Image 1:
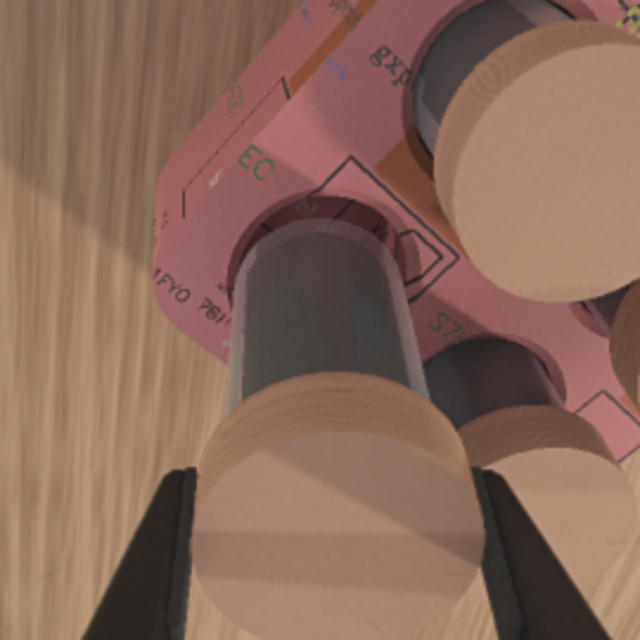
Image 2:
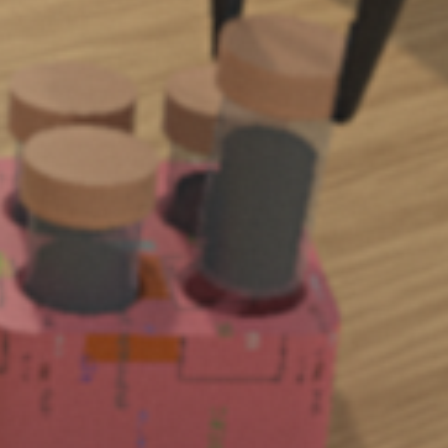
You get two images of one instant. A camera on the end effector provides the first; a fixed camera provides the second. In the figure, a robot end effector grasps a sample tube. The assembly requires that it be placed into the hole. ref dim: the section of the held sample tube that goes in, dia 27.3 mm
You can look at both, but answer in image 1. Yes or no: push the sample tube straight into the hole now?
No. Tilt the sample tube's rear end 5 degrees right, pivoting on its tip. Move the sample tube 1.5 mm right and 0.6 mm away from the camera. Then push it straight in.
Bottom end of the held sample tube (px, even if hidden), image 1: (318, 295)
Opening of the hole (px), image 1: (324, 282)
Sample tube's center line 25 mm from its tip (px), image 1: (324, 376)
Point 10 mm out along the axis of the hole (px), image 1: (332, 310)
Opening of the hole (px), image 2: (241, 286)
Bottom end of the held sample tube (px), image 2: (247, 271)
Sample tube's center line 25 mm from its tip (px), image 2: (264, 182)
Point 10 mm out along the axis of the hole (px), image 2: (245, 249)
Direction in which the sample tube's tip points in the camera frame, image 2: [-0.14, 0.92, 0.38]
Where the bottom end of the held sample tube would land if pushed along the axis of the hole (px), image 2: (245, 288)
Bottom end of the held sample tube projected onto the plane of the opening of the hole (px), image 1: (314, 281)
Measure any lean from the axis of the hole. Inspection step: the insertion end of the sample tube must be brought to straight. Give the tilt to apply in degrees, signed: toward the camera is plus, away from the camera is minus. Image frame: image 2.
3°
